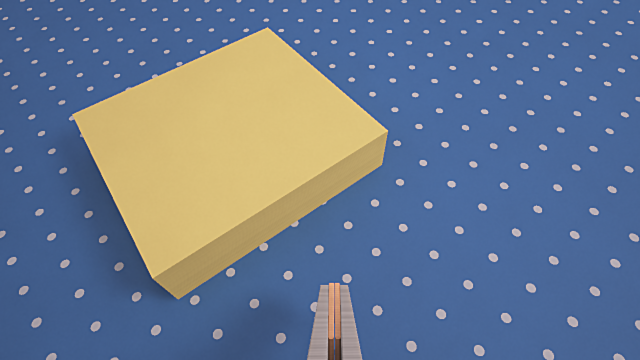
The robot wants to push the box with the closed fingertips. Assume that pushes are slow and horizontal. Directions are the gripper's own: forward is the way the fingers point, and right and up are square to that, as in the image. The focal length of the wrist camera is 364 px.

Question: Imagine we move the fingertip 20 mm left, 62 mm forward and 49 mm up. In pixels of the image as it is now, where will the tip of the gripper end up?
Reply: [290, 125]

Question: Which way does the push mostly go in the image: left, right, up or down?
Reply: up

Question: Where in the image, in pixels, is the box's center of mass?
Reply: [230, 140]

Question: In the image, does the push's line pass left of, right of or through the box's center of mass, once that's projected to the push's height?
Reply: Right of it

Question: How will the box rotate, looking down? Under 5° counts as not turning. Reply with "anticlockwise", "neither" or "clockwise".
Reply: anticlockwise
